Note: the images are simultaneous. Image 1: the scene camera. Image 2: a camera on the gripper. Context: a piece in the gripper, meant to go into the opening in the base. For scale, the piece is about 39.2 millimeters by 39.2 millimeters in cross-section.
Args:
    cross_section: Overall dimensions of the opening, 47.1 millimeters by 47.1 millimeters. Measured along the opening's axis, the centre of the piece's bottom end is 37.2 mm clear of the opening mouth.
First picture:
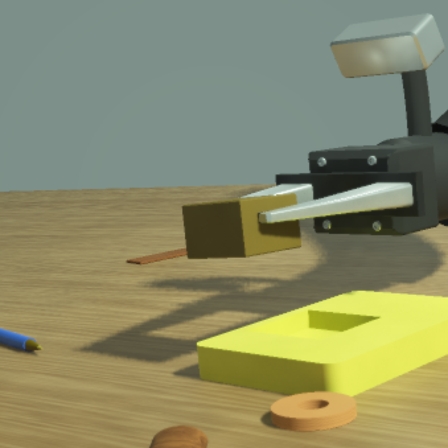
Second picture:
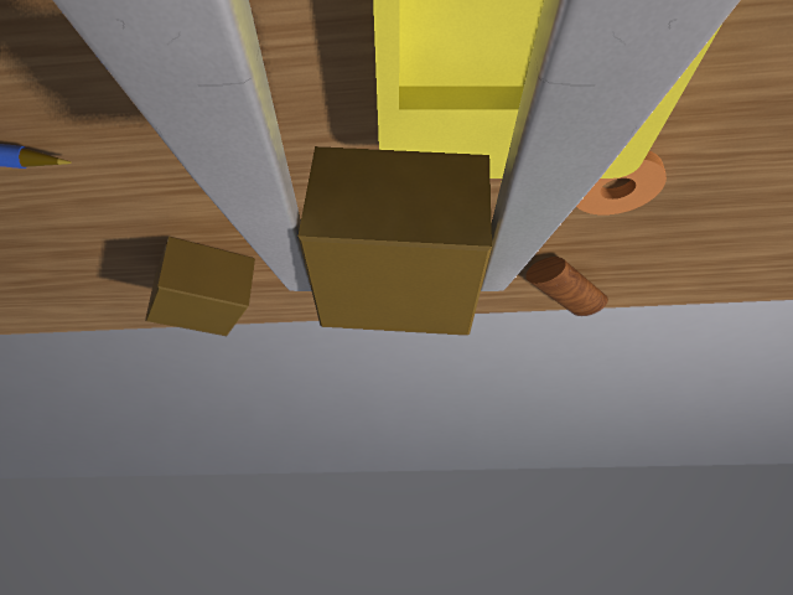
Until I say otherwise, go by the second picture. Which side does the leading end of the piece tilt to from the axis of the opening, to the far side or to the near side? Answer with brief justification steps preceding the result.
If it were straight, the piece would be seen about 54° from end-on
It's seen about 50° from end-on
Its tail end leans 54 - 50 = 4° to the near side, so its leading end points to the far side
Answer: Far side
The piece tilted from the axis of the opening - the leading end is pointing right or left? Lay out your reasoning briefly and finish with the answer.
Leading end at (401, 204)
20 mm back along its center line: (396, 270)
If it were straight, that would be at (401, 273)
The difference has a component of 4.8 px left
At about 4.19 px/mm, that's 4.8 / 4.19 = 1.1 mm
Its tail end leans asin(1.1 / 20) = 3° that way, so its leading end points right
Answer: Right
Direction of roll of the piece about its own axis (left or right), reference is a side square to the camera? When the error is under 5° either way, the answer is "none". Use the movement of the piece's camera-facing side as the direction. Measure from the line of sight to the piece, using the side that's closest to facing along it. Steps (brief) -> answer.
Across its leading end, its midline runs from (327, 201) to (475, 208)
Square to the camera, that would run from (327, 199) to (475, 210)
So it's rolled about 2° left
Answer: none
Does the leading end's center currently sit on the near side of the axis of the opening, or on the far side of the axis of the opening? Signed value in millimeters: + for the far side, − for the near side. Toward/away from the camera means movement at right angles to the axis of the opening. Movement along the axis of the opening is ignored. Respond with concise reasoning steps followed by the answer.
The second picture: leading end at (401, 204), opening at (491, 40)
The first picture: leading end at (244, 253), opening at (313, 323)
Let g be the gap along the axis, d the offset away from the second picture's camera, and s the offset to the right in the second picture
s ≈ -25.2 mm
In the second picture it looks 33.6 mm out along the axis: 0.63 g + 0.77 d + 0.1 s = 33.6
In the first picture it looks 36.4 mm out along the axis: 0.97 g - 0.19 d - 0.13 s = 36.4
Solving: g = 37.4 mm, d = 16.3 mm
Answer: 16.3
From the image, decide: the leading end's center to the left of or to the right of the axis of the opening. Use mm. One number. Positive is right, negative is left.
-25.2
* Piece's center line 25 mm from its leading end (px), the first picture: (239, 201)
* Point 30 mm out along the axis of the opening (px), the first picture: (308, 262)
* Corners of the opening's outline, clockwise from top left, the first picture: (245, 330), (307, 309), (382, 317), (320, 339)
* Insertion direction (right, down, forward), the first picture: [0.10, 0.99, 0.11]
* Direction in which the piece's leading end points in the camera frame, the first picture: [0.11, 0.99, 0.02]
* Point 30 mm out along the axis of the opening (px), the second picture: (501, 129)
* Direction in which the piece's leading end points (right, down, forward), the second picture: [0.06, -0.86, 0.51]
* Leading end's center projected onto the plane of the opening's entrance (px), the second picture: (400, 98)
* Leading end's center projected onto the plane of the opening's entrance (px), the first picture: (252, 328)
